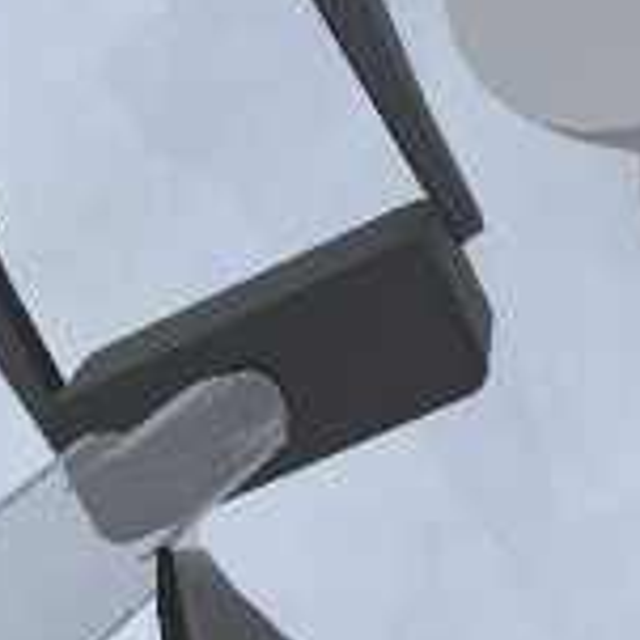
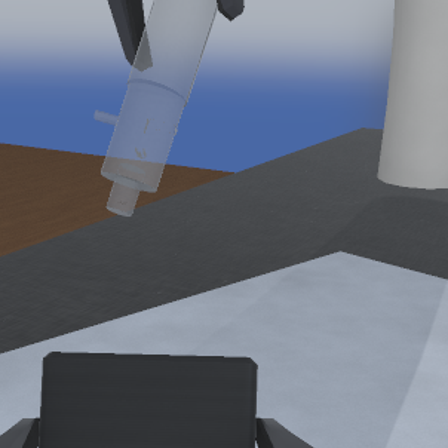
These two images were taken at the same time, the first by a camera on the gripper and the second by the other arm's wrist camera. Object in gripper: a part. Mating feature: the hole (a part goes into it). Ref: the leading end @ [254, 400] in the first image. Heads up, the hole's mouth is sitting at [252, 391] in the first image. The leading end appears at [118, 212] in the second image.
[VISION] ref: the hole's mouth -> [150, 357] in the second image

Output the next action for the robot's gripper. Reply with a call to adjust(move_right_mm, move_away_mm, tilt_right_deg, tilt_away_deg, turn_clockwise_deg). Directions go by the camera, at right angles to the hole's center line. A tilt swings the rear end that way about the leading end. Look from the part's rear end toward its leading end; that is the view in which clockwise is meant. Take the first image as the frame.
adjust(-0.6, 9.3, 14, -10, 0)

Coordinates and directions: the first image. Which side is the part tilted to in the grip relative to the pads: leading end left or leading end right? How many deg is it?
right, 28.9°

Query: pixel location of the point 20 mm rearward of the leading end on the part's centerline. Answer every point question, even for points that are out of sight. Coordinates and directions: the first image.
[155, 484]

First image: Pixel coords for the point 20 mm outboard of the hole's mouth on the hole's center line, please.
[225, 453]

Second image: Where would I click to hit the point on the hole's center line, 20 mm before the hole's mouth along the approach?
[154, 265]

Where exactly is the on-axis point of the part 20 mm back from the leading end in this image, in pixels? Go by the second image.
[148, 120]

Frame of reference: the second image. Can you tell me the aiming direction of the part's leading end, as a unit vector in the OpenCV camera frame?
[-0.31, 0.95, 0.04]

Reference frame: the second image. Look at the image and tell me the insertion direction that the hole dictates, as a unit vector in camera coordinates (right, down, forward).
[-0.04, 1.00, -0.06]

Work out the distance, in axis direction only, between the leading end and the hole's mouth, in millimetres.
29.9 mm

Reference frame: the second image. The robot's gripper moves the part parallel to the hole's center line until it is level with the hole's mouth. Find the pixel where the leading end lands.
[112, 353]

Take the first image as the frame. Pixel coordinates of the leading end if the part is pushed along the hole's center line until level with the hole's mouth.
[292, 312]

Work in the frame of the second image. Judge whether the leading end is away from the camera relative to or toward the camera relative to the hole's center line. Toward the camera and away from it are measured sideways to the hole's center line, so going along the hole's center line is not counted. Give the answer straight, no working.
toward

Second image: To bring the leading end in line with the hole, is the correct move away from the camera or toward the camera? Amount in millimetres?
away, 4.6 mm
